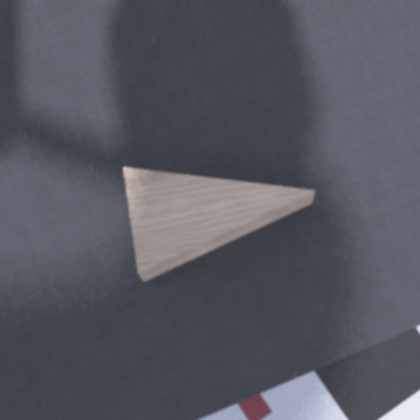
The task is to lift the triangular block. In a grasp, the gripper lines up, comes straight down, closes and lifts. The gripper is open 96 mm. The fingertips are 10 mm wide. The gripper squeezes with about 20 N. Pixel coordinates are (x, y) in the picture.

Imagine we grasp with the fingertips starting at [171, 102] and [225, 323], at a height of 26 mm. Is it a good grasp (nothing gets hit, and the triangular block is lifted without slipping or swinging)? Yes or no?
No
